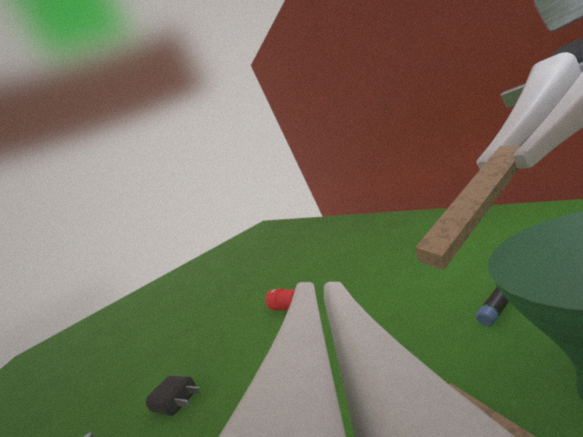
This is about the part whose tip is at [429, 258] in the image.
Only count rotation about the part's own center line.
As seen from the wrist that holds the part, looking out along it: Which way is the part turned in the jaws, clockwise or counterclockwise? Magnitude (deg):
counterclockwise, 21°
